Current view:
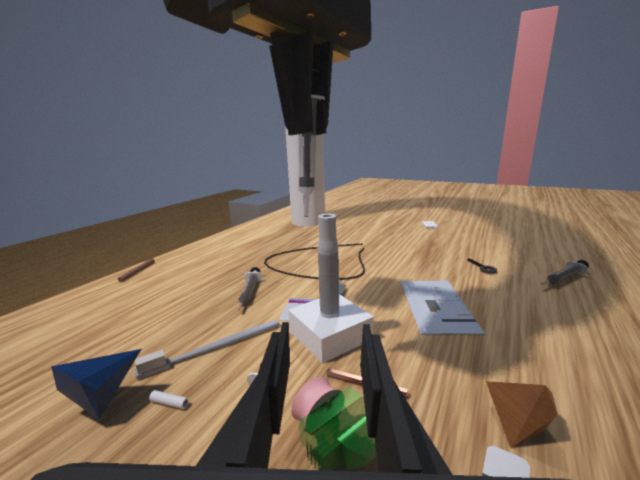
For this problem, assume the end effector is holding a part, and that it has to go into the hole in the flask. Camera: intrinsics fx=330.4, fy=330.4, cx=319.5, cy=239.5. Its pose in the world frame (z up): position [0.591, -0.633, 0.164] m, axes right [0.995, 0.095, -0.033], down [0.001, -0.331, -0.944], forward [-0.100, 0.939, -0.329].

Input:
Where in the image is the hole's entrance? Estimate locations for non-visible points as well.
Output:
(327, 215)

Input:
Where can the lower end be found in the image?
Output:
(306, 216)

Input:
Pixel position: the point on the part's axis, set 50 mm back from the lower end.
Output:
(307, 143)

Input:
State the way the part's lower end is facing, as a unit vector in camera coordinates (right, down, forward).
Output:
[-0.02, 0.97, 0.26]

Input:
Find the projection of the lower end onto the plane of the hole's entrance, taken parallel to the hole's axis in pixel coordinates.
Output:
(306, 230)

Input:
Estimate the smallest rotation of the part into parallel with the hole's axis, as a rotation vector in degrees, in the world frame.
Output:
[5, -3, 0]

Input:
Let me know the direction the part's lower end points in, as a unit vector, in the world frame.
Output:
[-0.05, -0.08, -1.00]

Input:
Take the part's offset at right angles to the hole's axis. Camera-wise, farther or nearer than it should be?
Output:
Nearer

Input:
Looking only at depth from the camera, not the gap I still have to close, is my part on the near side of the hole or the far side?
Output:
It's on the near side.

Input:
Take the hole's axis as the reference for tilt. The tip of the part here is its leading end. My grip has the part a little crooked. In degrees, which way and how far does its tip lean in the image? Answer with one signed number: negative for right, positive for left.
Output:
3°

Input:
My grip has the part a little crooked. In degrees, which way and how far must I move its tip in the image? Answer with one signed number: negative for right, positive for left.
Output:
-3°

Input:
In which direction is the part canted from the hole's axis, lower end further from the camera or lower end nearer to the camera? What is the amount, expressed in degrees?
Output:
Nearer, 4 degrees

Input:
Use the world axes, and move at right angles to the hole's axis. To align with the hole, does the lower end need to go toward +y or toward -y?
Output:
+y

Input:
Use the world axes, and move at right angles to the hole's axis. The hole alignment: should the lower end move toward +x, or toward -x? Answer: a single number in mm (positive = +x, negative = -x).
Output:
11.7
